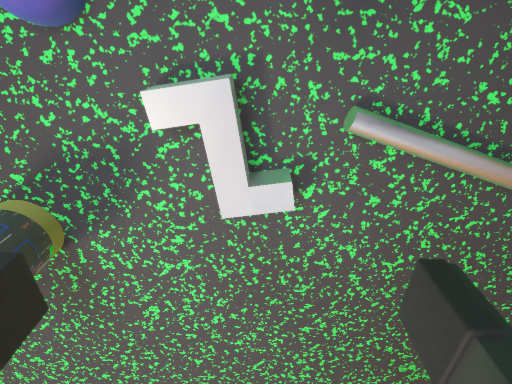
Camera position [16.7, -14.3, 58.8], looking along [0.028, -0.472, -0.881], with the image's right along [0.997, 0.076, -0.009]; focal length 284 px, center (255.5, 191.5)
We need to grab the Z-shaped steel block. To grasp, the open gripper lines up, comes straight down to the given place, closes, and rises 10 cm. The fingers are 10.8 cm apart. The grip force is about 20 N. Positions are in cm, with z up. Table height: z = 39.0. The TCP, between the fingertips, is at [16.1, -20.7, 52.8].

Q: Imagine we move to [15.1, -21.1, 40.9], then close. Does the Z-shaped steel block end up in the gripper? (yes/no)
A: yes
